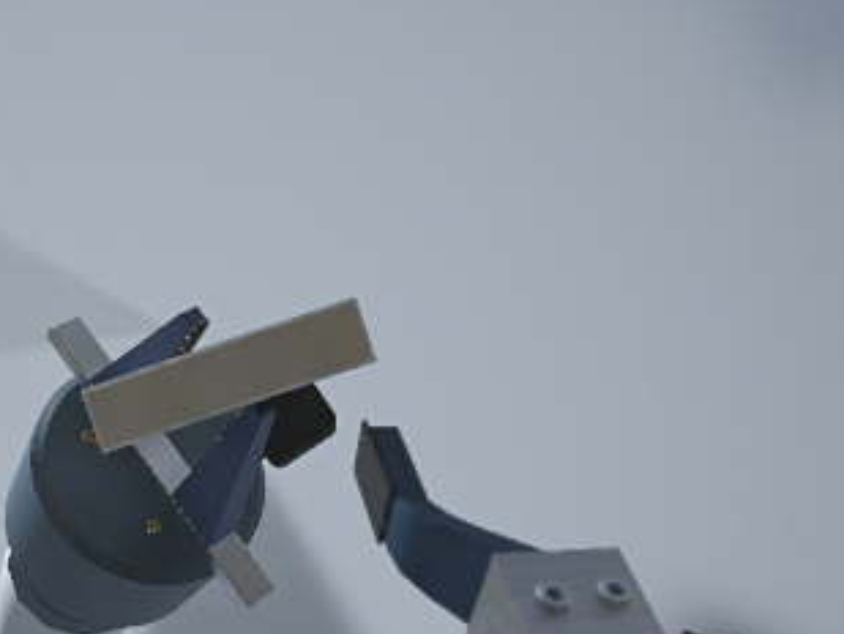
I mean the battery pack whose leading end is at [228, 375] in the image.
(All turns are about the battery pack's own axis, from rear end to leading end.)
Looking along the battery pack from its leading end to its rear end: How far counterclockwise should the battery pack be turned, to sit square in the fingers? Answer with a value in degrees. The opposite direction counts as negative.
18
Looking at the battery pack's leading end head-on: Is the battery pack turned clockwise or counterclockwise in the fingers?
Clockwise
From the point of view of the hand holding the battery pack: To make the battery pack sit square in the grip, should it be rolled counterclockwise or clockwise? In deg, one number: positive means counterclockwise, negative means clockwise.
-18
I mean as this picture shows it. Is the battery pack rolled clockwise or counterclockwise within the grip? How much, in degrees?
18° clockwise
